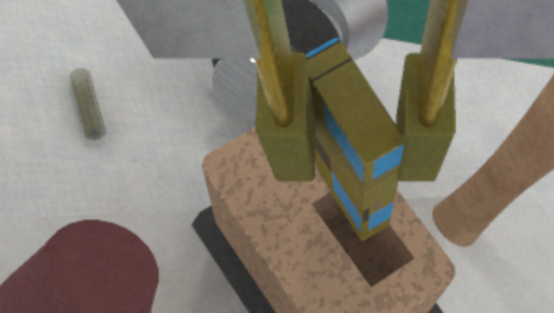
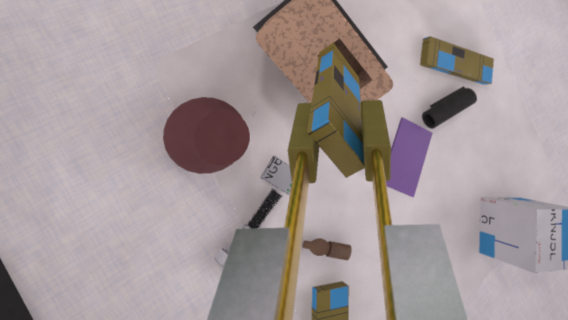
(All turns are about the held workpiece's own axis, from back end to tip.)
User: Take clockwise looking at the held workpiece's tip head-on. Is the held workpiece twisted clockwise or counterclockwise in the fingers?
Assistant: Clockwise
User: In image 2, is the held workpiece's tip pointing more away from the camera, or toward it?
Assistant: Away
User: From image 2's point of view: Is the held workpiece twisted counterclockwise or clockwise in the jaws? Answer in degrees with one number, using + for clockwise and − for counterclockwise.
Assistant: -32
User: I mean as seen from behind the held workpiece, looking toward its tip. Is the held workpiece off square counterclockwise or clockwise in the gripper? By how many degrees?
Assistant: Counterclockwise, 32°
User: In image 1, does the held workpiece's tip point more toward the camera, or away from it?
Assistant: Away
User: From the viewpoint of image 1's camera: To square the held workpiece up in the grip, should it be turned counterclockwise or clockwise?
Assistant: Clockwise
